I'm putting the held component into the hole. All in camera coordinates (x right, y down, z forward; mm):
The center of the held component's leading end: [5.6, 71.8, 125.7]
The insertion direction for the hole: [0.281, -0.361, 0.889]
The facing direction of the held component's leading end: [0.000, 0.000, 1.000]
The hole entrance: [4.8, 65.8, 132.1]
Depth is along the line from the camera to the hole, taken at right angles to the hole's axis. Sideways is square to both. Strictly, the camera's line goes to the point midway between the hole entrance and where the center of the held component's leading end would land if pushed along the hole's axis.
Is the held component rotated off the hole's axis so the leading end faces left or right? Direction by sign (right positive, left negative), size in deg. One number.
-10.7
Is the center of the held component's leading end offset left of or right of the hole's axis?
Right
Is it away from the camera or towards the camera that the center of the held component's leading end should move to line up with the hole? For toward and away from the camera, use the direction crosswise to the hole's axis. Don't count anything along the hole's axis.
Towards
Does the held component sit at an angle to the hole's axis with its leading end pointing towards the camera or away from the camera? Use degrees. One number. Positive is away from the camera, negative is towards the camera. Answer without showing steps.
25.2
